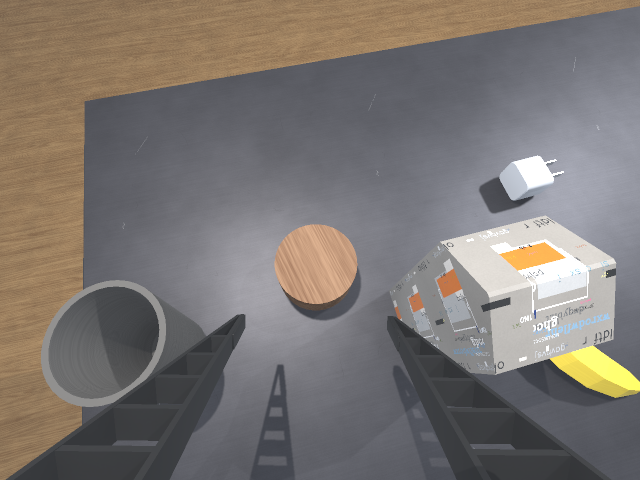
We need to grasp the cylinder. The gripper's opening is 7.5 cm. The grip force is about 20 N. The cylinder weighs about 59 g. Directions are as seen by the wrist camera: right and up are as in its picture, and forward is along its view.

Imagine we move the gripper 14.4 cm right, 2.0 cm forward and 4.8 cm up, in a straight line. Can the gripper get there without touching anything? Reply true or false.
false

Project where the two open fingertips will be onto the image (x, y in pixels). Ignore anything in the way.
[496, 231] and [622, 232]

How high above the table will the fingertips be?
9.0 cm
